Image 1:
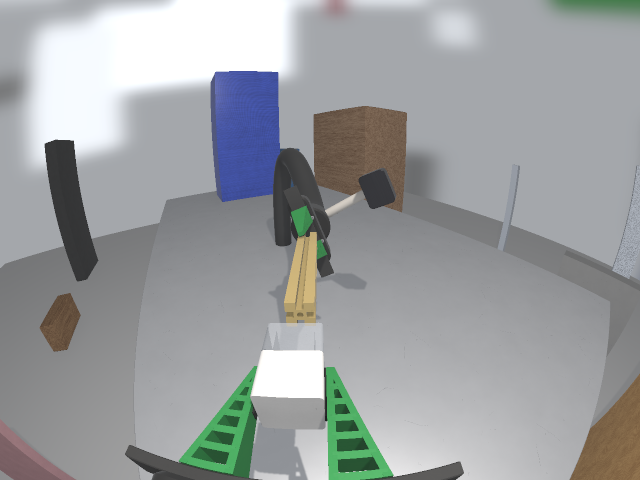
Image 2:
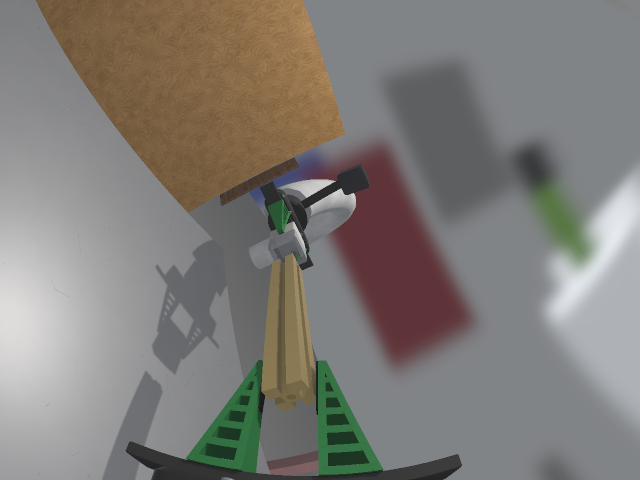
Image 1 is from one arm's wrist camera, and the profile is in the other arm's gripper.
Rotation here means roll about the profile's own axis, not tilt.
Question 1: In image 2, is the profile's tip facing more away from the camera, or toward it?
Away
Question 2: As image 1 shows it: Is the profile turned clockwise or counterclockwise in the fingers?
Clockwise
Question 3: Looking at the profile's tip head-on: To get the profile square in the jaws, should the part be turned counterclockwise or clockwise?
Counterclockwise
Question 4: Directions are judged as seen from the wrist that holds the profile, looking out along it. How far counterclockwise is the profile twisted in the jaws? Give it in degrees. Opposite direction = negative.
+21.1
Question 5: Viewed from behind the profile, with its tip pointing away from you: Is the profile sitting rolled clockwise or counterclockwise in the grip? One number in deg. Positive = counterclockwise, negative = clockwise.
+21.1
